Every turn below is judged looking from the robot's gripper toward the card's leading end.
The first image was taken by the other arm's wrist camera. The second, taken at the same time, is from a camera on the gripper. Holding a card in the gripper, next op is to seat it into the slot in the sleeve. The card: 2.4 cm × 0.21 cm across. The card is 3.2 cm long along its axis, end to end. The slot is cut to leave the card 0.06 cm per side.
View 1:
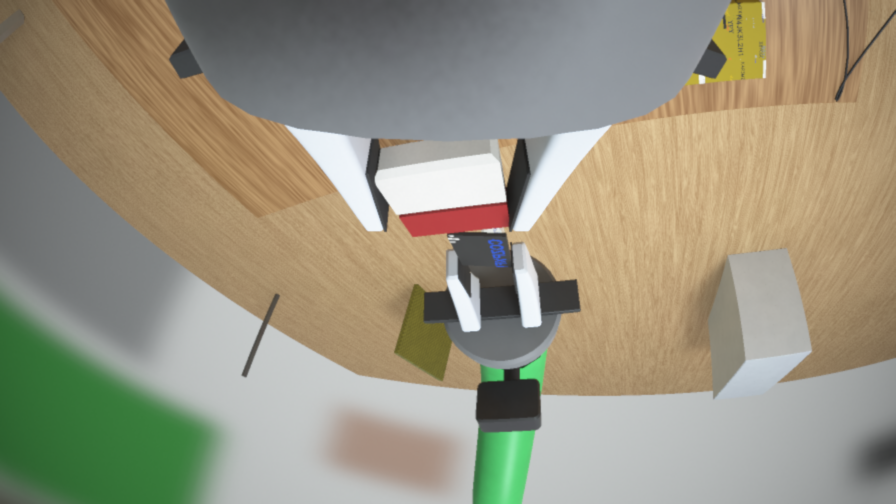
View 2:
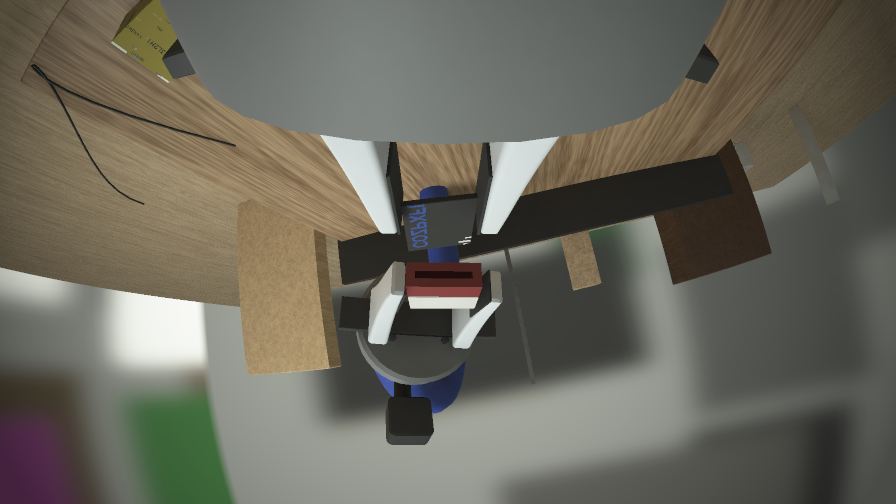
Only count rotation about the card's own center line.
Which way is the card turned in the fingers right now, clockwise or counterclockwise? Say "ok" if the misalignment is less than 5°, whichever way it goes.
Counterclockwise
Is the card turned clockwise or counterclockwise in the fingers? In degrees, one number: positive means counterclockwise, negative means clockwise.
8
